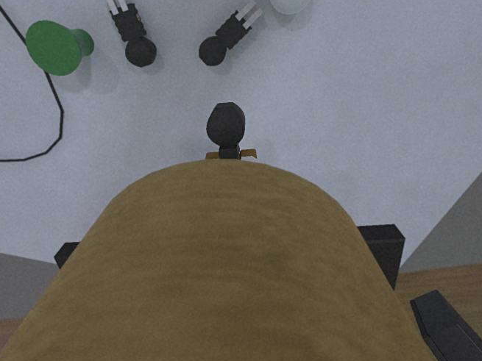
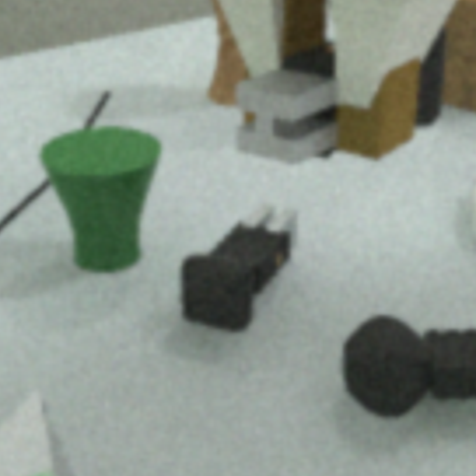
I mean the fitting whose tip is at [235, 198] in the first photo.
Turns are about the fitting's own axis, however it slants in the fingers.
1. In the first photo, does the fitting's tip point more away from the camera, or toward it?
away
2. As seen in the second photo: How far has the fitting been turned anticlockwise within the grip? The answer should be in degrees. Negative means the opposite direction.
+2
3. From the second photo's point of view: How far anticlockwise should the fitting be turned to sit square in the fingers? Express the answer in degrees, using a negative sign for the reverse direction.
-2
